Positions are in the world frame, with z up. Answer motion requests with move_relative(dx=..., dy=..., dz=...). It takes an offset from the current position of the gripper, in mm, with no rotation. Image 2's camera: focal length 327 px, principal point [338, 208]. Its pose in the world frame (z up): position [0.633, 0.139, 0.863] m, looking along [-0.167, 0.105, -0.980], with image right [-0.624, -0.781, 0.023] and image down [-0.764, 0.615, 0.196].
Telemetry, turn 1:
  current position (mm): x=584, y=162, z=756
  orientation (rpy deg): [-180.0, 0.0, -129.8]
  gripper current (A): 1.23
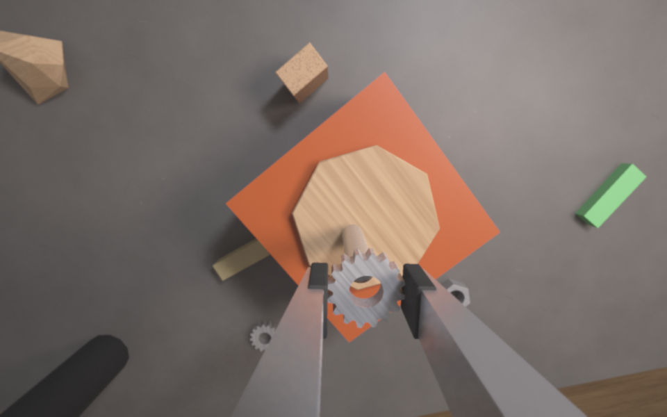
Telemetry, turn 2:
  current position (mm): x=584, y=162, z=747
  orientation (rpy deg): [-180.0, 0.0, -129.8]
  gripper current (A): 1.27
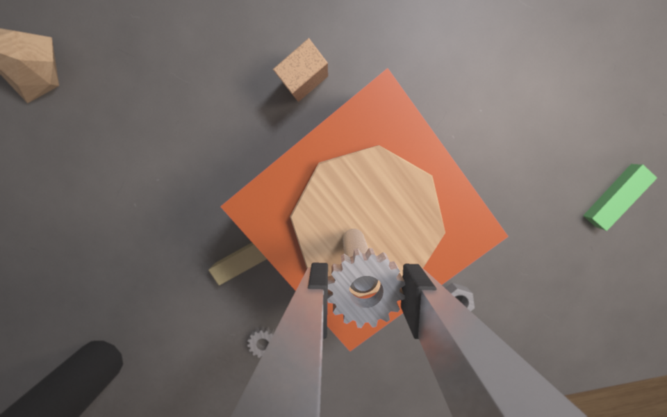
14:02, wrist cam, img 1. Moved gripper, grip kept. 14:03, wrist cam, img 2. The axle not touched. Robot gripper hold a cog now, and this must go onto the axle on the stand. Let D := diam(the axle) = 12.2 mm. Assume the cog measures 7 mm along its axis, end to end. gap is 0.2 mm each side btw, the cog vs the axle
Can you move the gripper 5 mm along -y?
move_relative(dx=0, dy=-5, dz=0)
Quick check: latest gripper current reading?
1.27 A
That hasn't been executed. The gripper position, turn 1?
x=584, y=162, z=756
